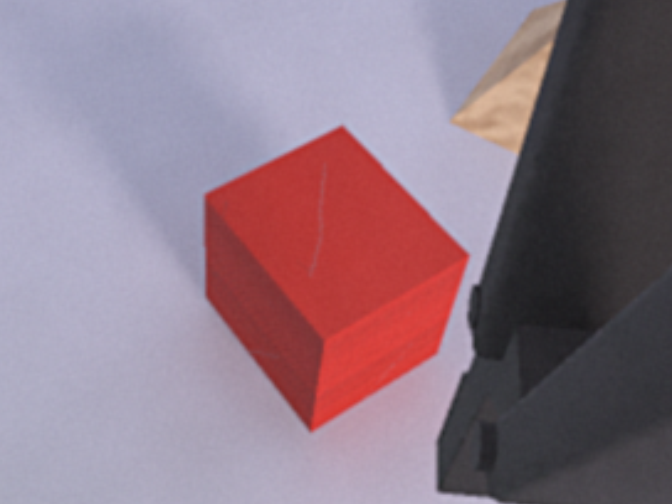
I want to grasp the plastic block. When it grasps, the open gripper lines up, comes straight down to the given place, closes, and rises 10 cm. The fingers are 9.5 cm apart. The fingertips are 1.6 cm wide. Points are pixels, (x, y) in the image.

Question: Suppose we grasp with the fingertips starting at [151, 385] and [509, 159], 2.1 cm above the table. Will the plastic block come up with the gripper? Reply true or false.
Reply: true
